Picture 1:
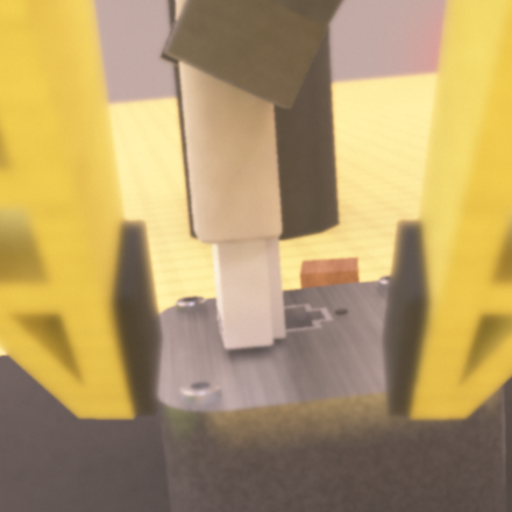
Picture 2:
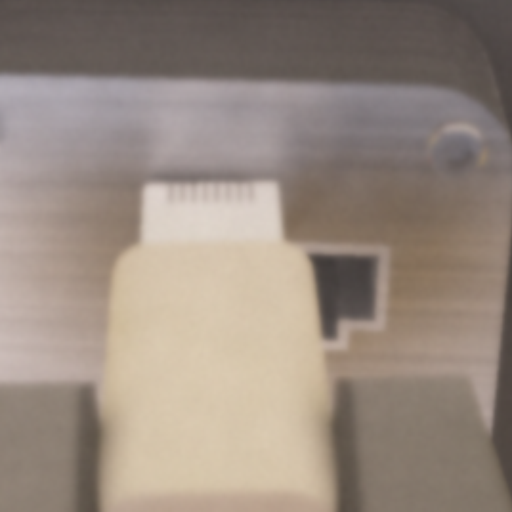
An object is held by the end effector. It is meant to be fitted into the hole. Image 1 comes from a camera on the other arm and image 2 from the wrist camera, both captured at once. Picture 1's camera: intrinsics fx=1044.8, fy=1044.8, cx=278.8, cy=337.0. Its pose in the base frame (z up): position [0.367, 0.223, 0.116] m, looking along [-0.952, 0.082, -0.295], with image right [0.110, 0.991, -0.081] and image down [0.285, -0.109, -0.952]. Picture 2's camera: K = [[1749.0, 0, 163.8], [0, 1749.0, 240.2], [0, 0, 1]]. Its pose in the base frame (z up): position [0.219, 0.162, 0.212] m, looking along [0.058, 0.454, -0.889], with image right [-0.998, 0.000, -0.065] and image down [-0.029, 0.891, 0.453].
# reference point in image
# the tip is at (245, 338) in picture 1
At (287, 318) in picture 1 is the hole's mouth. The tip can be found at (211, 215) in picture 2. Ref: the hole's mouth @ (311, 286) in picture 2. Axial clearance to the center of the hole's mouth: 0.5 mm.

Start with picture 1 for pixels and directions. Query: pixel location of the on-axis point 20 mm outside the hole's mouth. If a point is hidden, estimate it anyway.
(276, 188)

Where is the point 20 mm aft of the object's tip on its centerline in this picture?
(234, 198)

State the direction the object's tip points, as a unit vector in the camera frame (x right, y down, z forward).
[0.07, 0.97, 0.24]

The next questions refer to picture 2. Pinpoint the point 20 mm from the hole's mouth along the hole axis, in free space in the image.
(314, 404)

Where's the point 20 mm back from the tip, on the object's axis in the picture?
(213, 331)

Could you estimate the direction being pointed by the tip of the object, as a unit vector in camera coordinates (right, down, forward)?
[0.01, -0.47, 0.88]

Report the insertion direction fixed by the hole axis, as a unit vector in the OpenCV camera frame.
[0.06, -0.45, 0.89]

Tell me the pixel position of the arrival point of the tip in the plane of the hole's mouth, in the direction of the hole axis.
(211, 213)

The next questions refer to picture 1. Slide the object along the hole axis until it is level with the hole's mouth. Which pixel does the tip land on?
(245, 341)

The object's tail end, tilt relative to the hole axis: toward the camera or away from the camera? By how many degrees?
away, 3°

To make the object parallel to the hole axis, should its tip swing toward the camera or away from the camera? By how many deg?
away, 3°

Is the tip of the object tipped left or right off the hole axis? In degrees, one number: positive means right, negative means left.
-1

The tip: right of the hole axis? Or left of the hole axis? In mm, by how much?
left, 6.4 mm

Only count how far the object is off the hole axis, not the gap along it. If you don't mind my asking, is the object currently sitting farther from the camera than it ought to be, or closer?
closer

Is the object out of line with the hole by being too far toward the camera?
Yes

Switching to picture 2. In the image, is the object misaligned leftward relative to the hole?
Yes

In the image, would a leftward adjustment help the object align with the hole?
No
